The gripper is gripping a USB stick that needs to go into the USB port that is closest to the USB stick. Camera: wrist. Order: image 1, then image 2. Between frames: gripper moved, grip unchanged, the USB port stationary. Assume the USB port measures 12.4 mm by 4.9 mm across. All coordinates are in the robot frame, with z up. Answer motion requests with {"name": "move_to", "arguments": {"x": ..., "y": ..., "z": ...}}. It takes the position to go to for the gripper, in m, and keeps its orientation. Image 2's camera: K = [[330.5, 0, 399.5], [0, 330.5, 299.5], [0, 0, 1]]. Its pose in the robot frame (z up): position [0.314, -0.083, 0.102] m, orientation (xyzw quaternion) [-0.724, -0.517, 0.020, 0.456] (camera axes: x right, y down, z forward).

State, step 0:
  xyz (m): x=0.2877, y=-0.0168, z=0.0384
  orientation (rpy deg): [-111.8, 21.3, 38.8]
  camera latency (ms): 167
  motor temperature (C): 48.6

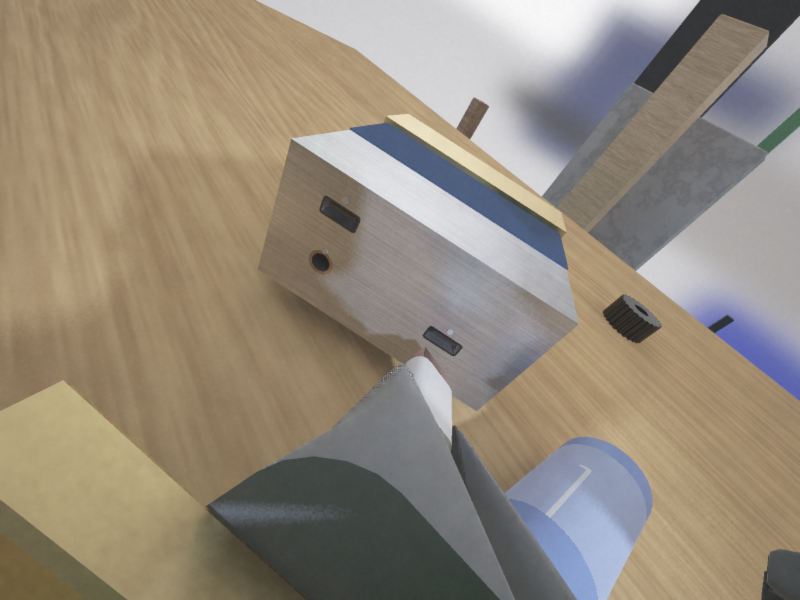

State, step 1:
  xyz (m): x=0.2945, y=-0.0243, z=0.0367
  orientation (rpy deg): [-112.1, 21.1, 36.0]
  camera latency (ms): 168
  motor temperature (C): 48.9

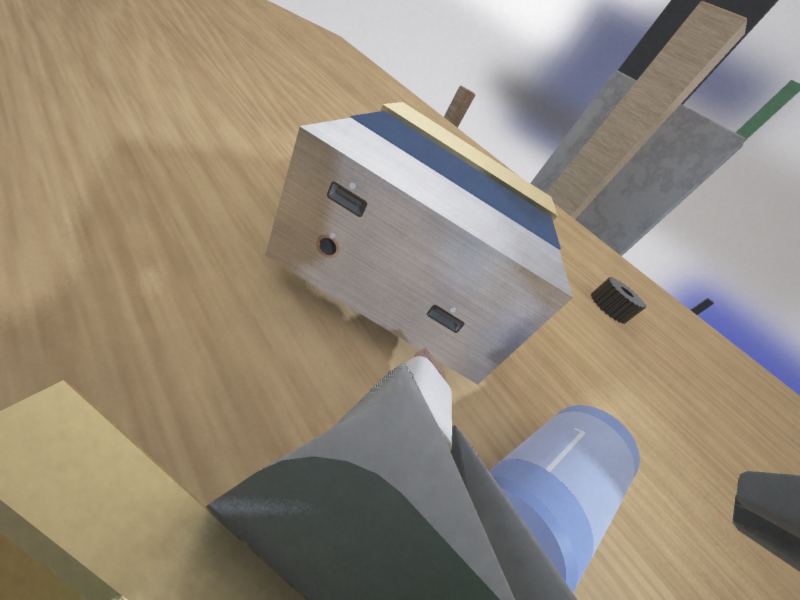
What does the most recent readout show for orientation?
[-112.1, 21.1, 36.0]

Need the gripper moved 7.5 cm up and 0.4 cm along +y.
{"name": "move_to", "arguments": {"x": 0.2945, "y": -0.0203, "z": 0.1117}}

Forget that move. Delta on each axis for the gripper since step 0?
x=0.0068, y=-0.0075, z=-0.0017
